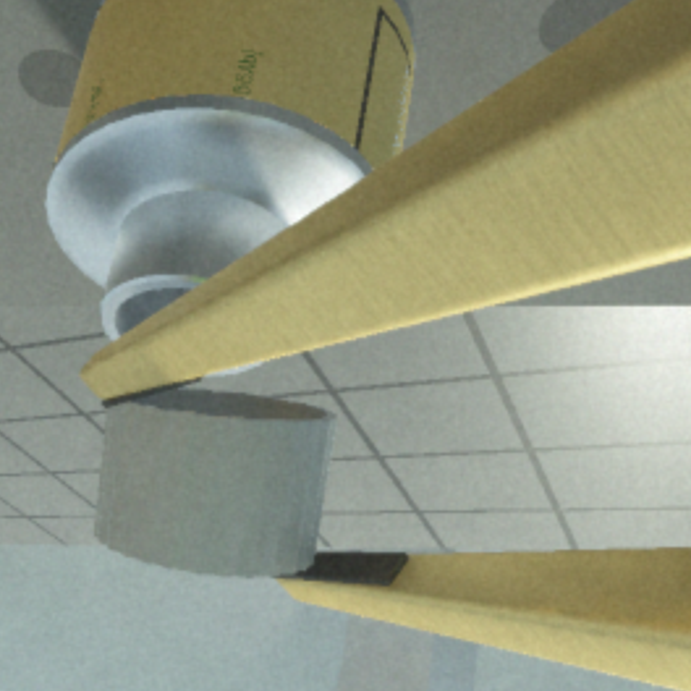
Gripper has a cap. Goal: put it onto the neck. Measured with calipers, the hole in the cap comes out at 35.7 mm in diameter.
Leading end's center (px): (221, 402)
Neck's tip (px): (187, 331)
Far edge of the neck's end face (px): (180, 373)
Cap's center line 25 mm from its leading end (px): (202, 540)
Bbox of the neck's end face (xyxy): [101, 280, 276, 375]
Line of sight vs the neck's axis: 59 degrees
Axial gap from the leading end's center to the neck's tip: 19.2 mm
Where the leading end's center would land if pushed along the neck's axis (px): (240, 308)
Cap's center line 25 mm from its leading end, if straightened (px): (194, 534)
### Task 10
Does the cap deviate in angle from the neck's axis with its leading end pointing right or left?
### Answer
Left
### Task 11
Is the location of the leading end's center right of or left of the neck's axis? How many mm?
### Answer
Right, 8.6 mm
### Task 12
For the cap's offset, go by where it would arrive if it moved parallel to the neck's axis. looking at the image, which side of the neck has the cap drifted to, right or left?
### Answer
right
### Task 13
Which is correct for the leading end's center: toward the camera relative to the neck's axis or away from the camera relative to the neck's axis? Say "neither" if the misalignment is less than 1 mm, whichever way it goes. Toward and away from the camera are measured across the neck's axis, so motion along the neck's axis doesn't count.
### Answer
Toward
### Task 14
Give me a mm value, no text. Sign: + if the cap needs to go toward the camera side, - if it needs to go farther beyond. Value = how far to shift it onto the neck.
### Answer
-10.9
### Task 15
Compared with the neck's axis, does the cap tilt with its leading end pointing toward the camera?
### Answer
Yes
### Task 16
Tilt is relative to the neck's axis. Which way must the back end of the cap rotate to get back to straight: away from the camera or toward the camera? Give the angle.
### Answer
Toward the camera, 34°
